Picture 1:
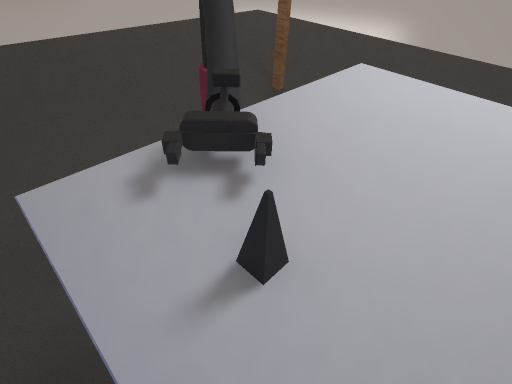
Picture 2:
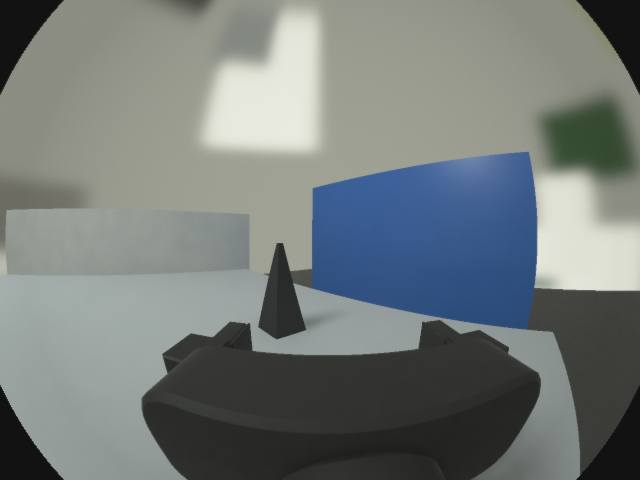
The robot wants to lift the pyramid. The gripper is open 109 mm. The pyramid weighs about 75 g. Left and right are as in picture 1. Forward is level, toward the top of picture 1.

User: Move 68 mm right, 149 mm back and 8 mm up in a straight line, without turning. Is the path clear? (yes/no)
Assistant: yes
